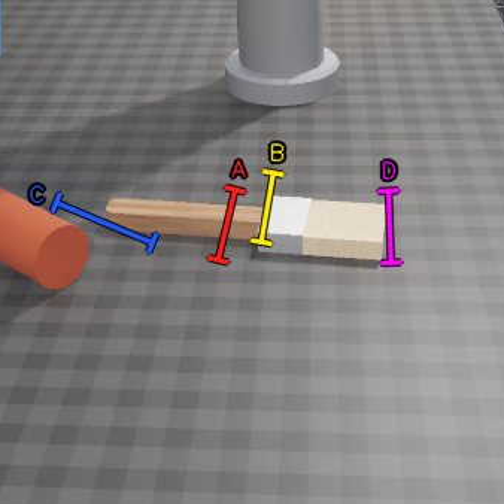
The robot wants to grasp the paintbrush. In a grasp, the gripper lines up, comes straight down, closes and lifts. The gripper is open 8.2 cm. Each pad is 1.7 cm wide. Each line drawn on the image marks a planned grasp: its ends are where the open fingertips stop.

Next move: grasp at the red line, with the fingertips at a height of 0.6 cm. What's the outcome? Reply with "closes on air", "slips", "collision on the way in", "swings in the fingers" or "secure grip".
secure grip
